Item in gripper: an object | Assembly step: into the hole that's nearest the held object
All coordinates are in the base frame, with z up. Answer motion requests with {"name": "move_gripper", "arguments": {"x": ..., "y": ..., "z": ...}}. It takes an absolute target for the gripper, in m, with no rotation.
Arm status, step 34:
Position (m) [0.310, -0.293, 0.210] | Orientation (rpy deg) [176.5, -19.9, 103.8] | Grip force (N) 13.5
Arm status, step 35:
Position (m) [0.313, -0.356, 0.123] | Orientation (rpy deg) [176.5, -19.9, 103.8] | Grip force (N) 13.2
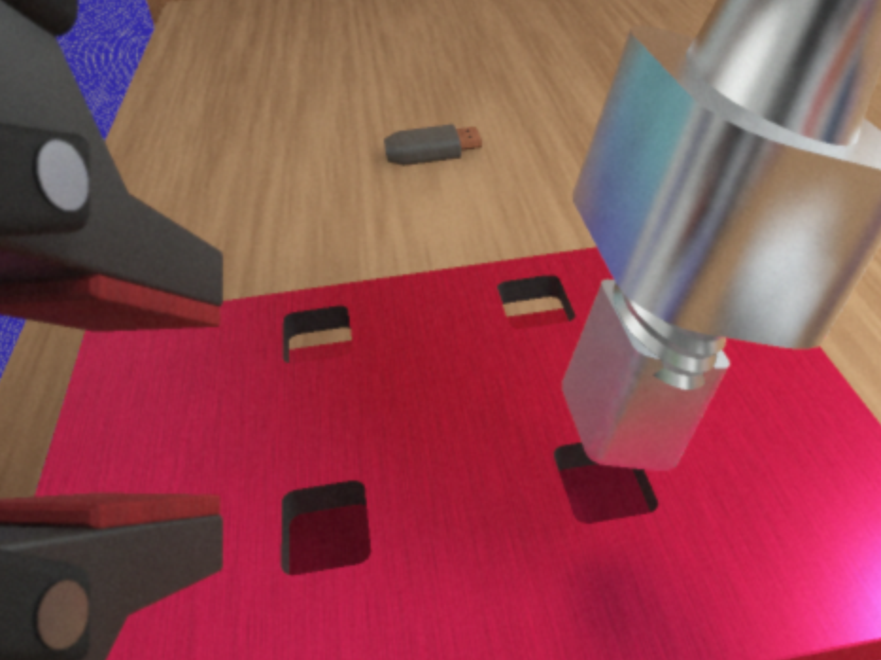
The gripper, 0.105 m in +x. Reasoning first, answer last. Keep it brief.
Now at [0.313, -0.356, 0.123]
Move by [0.105, 0.000, 0.000]
x: 0.313 + 0.105 = 0.418
y: -0.356 + 0.000 = -0.356
z: 0.123 + 0.000 = 0.123
Final answer: {"name": "move_gripper", "arguments": {"x": 0.418, "y": -0.356, "z": 0.123}}

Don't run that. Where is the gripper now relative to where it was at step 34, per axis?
[0.003, -0.063, -0.087]

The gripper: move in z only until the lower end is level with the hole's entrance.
{"name": "move_gripper", "arguments": {"x": 0.313, "y": -0.356, "z": 0.100}}
